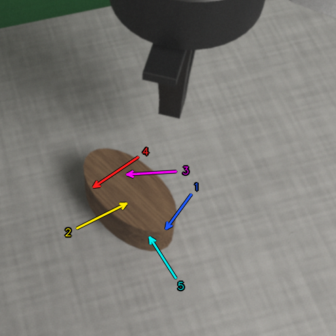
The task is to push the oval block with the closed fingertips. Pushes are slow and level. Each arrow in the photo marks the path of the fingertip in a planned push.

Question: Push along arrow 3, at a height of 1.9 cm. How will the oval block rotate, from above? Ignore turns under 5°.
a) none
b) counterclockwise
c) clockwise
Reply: b
